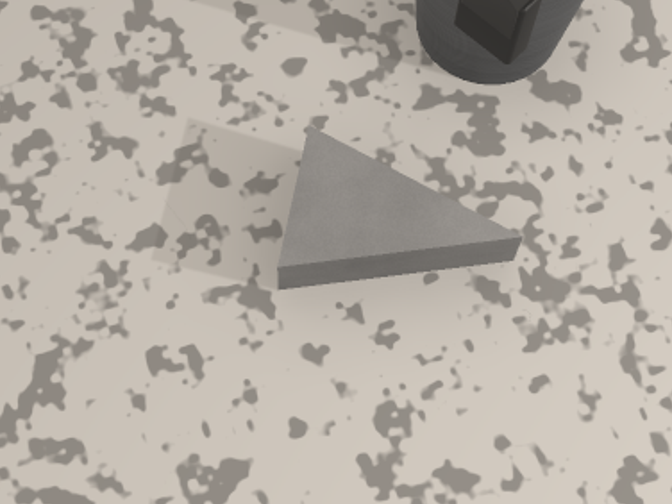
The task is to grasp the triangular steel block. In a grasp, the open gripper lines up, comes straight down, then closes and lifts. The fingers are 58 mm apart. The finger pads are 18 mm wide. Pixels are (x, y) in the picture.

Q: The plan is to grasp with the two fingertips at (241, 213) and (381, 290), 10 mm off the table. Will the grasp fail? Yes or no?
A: Yes
